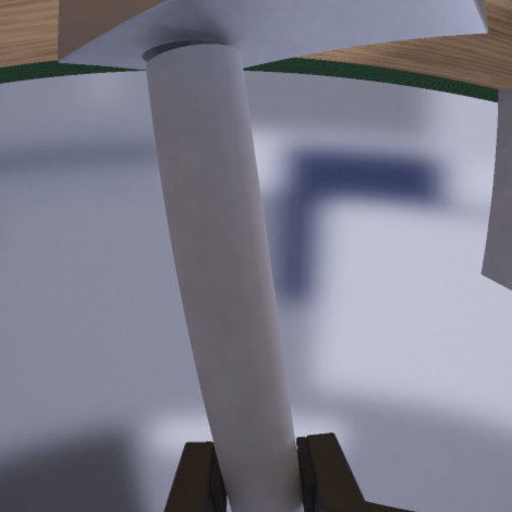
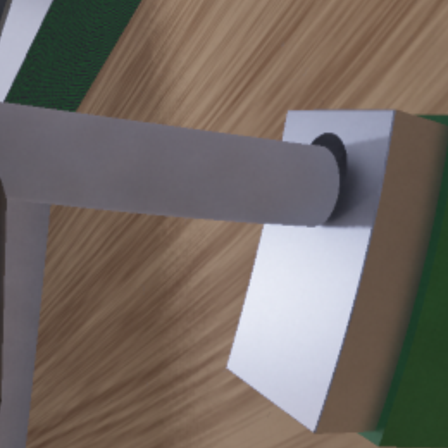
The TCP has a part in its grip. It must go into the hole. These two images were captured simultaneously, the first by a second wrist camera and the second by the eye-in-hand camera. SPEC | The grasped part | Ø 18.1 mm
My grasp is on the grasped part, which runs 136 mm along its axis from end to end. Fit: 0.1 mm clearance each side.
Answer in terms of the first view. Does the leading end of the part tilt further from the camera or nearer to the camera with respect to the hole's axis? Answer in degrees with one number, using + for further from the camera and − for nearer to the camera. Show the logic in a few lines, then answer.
If it were straight, the part would be seen about 75° from end-on
It's seen about 73° from end-on
Its tail end leans 75 - 73 = 2° nearer to the camera, so its leading end points further from the camera
Answer: 2

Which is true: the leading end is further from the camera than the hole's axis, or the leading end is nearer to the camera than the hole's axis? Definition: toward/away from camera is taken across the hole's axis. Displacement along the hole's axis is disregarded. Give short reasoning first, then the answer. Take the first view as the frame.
The first view: leading end at (193, 60), hole at (187, 54)
The second view: leading end at (315, 186), hole at (321, 172)
Let g be the gap along the axis, d the offset away from the first view's camera, and s the offset to the right in the first view
s ≈ 1.1 mm
In the first view it looks 1.3 mm out along the axis: 0.96 g + 0.27 d = 1.3
In the second view it looks 3.4 mm across the axis (down is positive): -0.68 d + 0.74 s = 3.4
Solving: g = 2.4 mm, d = -3.8 mm
Answer: nearer

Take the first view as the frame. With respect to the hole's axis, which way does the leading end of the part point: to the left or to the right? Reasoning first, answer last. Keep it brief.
Leading end at (193, 60)
50 mm back along its center line: (231, 316)
If it were straight, that would be at (211, 315)
The difference has a component of 19.5 px to the right
At about 5.01 px/mm, that's 19.5 / 5.01 = 3.9 mm
Its tail end leans asin(3.9 / 50) = 4° that way, so its leading end points to the left
Answer: left
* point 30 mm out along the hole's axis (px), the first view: (196, 201)
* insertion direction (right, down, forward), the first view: [-0.05, -0.97, -0.23]
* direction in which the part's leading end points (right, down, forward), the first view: [-0.14, -0.97, -0.20]
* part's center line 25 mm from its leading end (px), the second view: (217, 176)
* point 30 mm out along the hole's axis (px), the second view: (209, 146)
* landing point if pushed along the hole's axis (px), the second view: (323, 188)
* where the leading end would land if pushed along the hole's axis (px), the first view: (192, 48)
